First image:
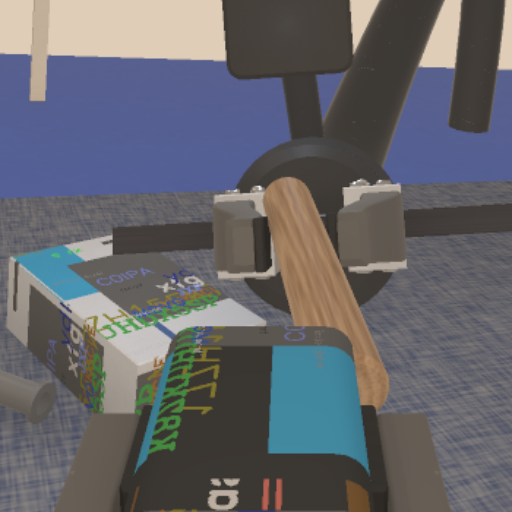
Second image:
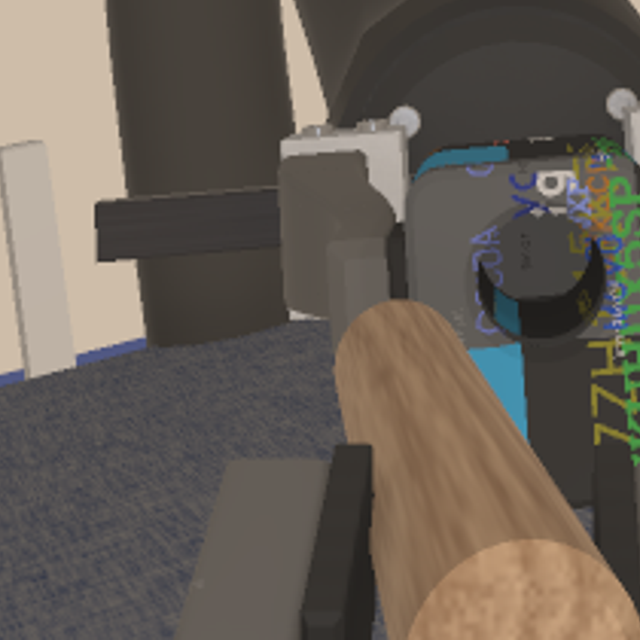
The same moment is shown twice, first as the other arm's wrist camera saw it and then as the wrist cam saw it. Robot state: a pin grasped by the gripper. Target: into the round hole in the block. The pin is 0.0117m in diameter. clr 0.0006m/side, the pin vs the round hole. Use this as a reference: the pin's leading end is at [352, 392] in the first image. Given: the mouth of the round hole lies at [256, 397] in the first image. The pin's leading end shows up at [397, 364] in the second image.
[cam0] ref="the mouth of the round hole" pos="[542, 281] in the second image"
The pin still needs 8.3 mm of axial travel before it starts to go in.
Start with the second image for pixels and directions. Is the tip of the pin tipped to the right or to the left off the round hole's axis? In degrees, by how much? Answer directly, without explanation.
7.6° left
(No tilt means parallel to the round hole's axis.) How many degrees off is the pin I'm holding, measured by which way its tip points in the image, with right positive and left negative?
-7.6°
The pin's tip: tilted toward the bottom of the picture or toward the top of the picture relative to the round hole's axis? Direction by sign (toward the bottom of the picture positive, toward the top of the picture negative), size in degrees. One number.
0.8
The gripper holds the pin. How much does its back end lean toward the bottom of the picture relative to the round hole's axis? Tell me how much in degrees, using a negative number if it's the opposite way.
-0.8
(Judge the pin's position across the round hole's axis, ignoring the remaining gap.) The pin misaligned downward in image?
Yes
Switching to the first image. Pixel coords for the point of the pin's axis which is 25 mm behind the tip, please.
[323, 308]
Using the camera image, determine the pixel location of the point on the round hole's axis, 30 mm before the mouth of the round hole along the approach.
[263, 292]
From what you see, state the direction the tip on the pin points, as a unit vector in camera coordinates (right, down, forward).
[0.13, 0.22, -0.97]
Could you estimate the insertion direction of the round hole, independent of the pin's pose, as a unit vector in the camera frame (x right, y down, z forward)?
[0.00, 0.21, -0.98]
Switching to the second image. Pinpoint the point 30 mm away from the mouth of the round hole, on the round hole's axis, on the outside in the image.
[553, 339]
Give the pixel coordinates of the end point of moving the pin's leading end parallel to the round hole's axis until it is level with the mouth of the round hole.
[402, 347]
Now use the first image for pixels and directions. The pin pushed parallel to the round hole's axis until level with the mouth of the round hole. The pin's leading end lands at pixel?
[357, 429]
